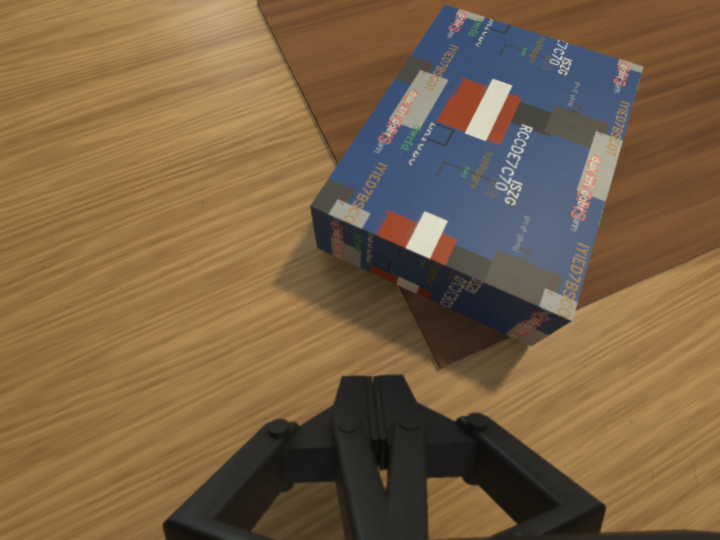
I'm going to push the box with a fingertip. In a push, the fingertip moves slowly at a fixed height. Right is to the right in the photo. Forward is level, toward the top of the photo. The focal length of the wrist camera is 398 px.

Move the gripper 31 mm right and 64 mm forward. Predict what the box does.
It slides along with almost no turn.

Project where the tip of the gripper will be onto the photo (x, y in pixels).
(460, 198)

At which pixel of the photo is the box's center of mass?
(483, 155)
